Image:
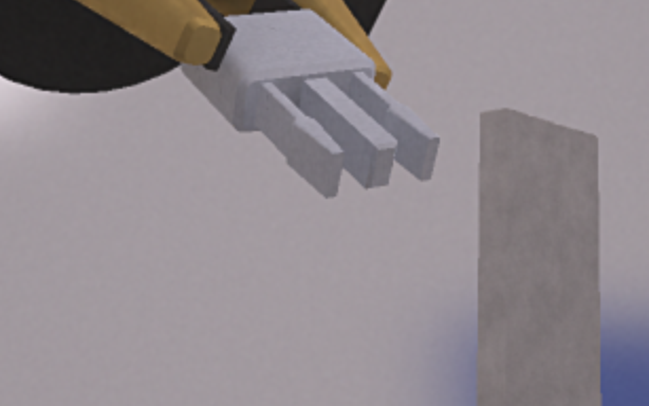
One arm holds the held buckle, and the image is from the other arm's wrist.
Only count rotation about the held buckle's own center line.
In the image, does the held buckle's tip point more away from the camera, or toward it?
Toward

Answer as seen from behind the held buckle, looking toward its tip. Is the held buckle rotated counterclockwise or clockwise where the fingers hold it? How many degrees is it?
19.0 degrees clockwise

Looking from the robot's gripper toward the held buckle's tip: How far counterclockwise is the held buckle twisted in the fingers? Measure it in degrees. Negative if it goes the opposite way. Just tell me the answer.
-19.0
